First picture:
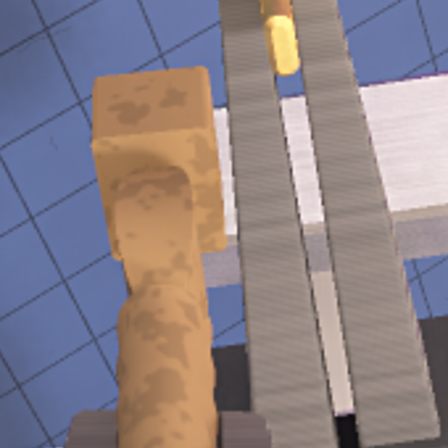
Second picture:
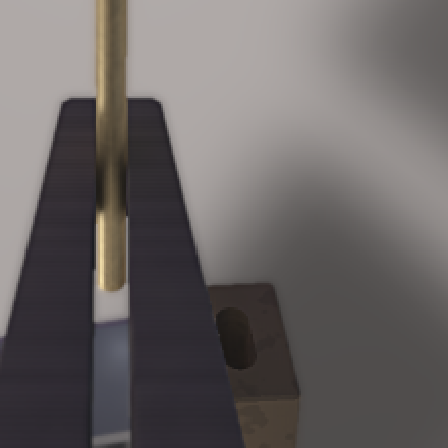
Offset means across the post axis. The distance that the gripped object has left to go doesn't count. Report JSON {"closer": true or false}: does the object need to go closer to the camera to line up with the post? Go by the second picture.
{"closer": false}
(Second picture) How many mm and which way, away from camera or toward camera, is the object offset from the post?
0.9 mm toward the camera.
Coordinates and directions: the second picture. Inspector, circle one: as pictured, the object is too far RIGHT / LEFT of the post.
Right
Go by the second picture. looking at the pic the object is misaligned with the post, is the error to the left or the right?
to the right
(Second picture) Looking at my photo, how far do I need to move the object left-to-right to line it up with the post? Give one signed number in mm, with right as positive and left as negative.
-12.6 mm
